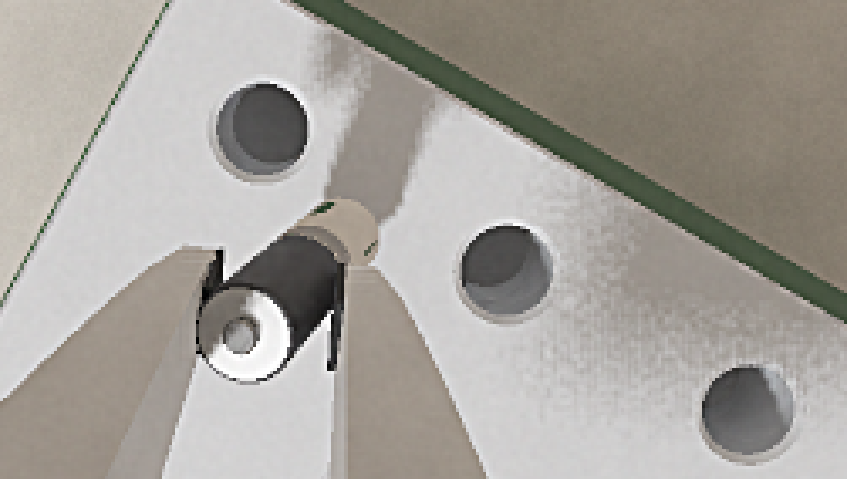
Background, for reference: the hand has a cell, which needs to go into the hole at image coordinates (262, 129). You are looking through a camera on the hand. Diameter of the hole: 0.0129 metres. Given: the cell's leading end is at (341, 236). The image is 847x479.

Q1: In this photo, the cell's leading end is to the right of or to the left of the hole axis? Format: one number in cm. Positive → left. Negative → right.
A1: -1.10
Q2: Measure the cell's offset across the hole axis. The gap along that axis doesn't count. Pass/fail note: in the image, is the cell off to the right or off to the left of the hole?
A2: Off to the right
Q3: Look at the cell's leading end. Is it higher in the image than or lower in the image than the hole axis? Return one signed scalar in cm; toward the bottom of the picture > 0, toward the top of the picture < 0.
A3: 1.38
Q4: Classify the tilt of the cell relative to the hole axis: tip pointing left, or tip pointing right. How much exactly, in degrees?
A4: Right, 13°
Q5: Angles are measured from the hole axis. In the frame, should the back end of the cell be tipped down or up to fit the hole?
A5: up
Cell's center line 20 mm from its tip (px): (303, 273)
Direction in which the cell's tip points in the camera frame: [0.25, -0.20, 0.95]
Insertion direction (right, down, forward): [0.04, -0.11, 0.99]
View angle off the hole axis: 5°
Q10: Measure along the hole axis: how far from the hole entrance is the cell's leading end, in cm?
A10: Hard to tell from nearly end-on: about 0.00 to 1.00 cm. A side view would settle it.
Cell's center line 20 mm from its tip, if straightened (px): (341, 258)
